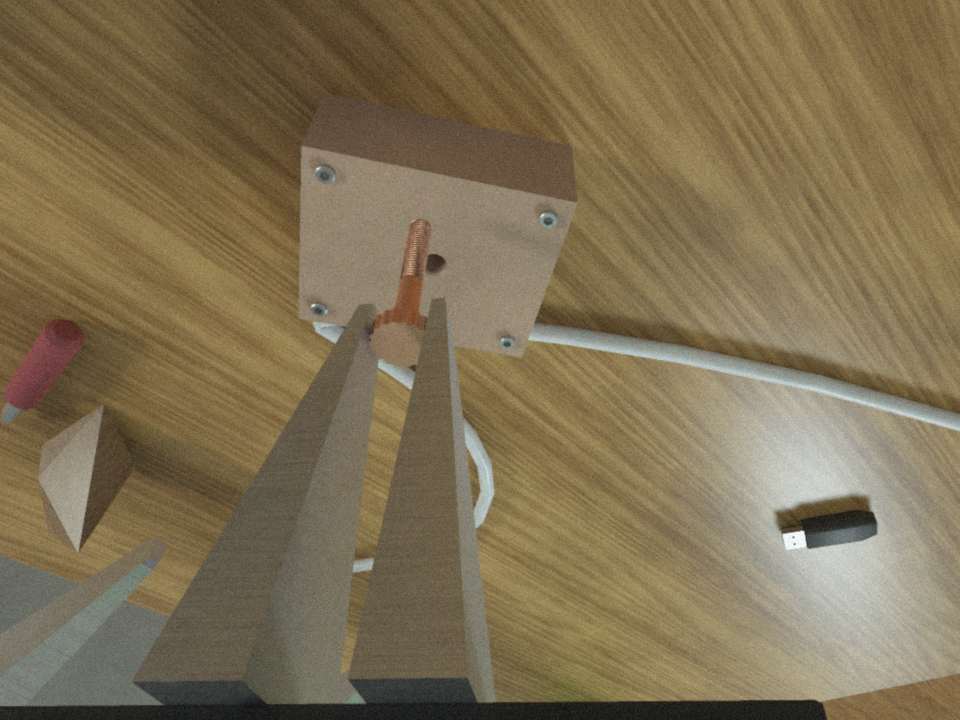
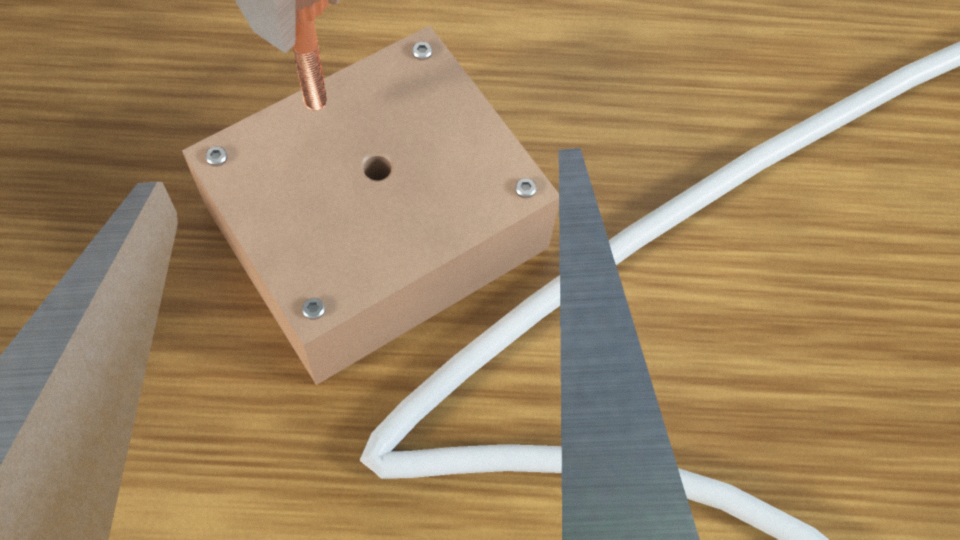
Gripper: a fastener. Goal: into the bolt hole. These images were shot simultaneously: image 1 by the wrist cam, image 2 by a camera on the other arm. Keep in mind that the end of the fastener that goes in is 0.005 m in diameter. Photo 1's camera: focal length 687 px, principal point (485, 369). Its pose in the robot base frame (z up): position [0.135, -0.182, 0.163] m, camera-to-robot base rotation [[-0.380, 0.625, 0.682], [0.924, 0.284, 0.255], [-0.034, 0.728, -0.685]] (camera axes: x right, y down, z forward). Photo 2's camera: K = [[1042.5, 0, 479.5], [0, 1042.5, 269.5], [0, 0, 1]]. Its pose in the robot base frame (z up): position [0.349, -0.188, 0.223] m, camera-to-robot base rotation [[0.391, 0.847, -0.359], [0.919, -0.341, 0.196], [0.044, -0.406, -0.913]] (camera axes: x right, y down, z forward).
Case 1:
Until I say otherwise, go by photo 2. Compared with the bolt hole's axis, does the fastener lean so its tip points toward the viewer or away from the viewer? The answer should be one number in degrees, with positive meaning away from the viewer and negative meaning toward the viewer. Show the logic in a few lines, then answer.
Tip at (315, 101)
30 mm back along its center line: (299, 11)
If it were straight, that would be at (299, 11)
The difference has a component of 0.0 px toward the viewer
At about 4.37 px/mm, that's 0.0 / 4.37 = 0.0 mm
Its back end leans asin(0.0 / 30) = 0° that way
Answer: 0

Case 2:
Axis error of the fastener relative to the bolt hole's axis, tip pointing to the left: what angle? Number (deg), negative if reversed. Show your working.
Tip at (315, 101)
30 mm back along its center line: (299, 11)
If it were straight, that would be at (299, 11)
The difference has a component of 0.0 px to the right
At about 5.44 px/mm, that's 0.0 / 5.44 = 0.0 mm
Its back end leans asin(0.0 / 30) = 0° that way
Answer: 0

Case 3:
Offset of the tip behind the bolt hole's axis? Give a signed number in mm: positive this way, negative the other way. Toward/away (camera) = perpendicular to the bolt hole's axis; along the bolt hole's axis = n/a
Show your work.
Photo 2: tip at (315, 101), bolt hole at (377, 166)
Photo 1: tip at (420, 227), bolt hole at (434, 264)
Let g be the gap along the axis, d the offset away from photo 2's camera, and s the offset to the right in photo 2
s ≈ -11.1 mm
In photo 2 it looks 14.9 mm out along the axis: 0.5 g + 0.87 d + 0.04 s = 14.9
In photo 1 it looks -7.9 mm out along the axis: 0.62 g - 0.7 d + 0.35 s = -7.9
Solving: g = 8.1 mm, d = 13.0 mm
Answer: 13.0

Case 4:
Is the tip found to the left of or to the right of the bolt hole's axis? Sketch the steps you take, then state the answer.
Tip at (315, 101), bolt hole at (377, 166)
Gap along the axis ≈ 8.1 mm
Pushed straight in, it lands at (319, 121)
Its miss has a component of 51.2 px to the left
Scale that way ≈ 4.63 px/mm
Offset = 51.2 / 4.63 = 11.1 mm
Answer: left
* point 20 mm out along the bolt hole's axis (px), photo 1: (426, 318)
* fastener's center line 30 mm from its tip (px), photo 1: (405, 316)
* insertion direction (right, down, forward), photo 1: [0.03, -0.73, 0.69]
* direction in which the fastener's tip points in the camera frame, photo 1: [0.03, -0.73, 0.69]
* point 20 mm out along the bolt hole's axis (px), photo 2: (372, 116)
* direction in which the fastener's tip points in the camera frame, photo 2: [-0.04, 0.41, 0.91]
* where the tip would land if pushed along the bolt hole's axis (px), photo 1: (424, 206)
